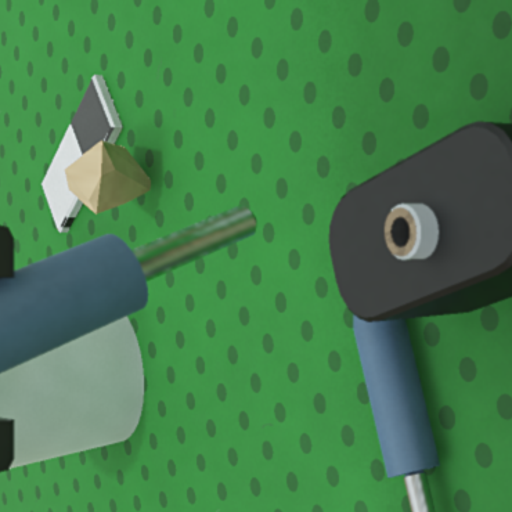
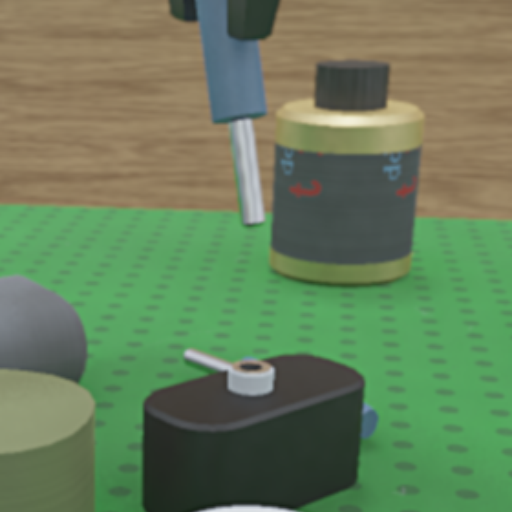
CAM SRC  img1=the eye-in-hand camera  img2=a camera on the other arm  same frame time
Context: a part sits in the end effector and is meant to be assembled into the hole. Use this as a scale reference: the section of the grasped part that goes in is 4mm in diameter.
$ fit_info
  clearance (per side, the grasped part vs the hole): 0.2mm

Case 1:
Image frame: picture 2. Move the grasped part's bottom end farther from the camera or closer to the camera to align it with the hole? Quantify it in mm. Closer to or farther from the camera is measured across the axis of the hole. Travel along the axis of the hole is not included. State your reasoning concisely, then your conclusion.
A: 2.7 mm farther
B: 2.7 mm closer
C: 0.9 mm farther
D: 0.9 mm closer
Picture 2: tip at [253, 226], hole at [251, 367]
Picture 1: tip at [249, 218], hole at [400, 232]
Let g be the gap along the axis, d the offset away from picture 2's camera, and s the offset to the right in picture 2
s ≈ -0.6 mm
In picture 2 it looks 23.4 mm out along the axis: 0.94 g + 0.34 d = 23.4
In picture 1 it looks -2.1 mm across the axis (down is positive): 0.88 d - 0.48 s = -2.1
Solving: g = 25.9 mm, d = -2.7 mm
Final answer: A
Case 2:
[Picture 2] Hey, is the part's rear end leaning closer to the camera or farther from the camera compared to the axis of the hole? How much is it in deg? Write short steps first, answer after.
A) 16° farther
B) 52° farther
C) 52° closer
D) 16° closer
If it were straight, the part would be seen about 77° from end-on
It's seen about 93° from end-on
Its rear end leans 93 - 77 = 16° farther from the camera, so its tip points closer to the camera
Final answer: A
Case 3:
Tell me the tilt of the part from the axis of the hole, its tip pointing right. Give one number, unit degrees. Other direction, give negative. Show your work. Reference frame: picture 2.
Tip at [253, 226]
30 mm back along its center line: [230, 46]
If it were straight, that would be at [261, 40]
The difference has a component of 31.5 px left
At about 6.26 px/mm, that's 31.5 / 6.26 = 5.0 mm
Its rear end leans asin(5.0 / 30) = 10° that way, so its tip points right
Final answer: +10
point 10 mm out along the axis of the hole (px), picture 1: [344, 233]
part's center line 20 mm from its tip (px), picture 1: [108, 278]
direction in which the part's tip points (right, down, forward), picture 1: [0.67, -0.41, 0.62]
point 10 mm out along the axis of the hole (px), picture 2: [253, 313]
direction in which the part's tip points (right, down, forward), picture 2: [0.14, 0.99, 0.05]
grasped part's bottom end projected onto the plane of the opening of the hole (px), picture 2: [247, 372]
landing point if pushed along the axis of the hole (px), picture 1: [408, 216]
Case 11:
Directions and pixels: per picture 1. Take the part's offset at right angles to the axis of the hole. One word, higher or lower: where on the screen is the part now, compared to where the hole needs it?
higher
